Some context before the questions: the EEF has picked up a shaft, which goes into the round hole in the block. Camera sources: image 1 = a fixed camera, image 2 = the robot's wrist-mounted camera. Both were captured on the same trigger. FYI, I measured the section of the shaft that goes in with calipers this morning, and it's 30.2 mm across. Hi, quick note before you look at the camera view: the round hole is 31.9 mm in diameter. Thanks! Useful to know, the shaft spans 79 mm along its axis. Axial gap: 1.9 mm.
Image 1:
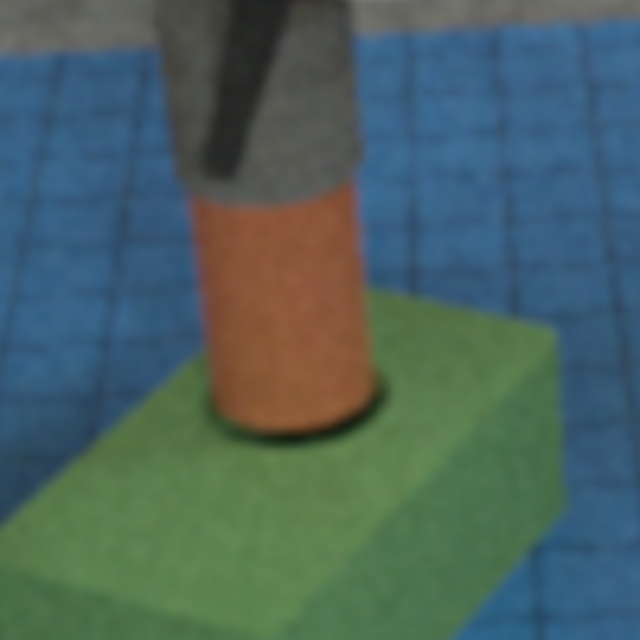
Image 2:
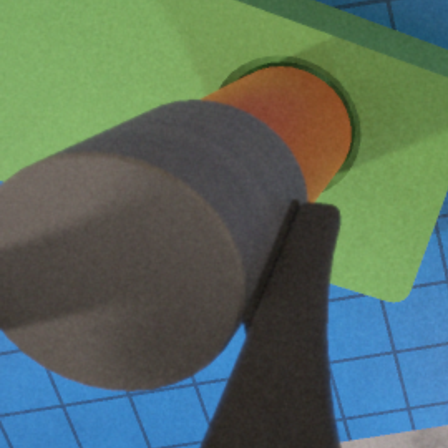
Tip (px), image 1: [293, 386]
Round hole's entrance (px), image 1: [295, 396]
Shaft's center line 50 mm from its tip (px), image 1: [267, 147]
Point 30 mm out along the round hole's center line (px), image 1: [281, 256]
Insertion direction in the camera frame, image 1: [0.04, 0.85, 0.52]
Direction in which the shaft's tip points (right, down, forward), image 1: [0.04, 0.85, 0.52]
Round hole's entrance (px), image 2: [286, 129]
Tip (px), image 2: [286, 130]
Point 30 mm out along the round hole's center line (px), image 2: [242, 167]
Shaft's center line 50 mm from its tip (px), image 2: [200, 202]
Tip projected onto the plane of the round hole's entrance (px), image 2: [288, 128]
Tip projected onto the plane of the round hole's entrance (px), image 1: [294, 394]

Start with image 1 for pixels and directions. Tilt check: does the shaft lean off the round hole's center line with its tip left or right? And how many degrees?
Right, 0.4 degrees

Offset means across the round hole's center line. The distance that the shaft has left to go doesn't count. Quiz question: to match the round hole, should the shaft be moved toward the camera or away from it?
Toward it

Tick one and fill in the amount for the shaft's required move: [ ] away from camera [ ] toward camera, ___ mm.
Toward camera, 0.7 mm
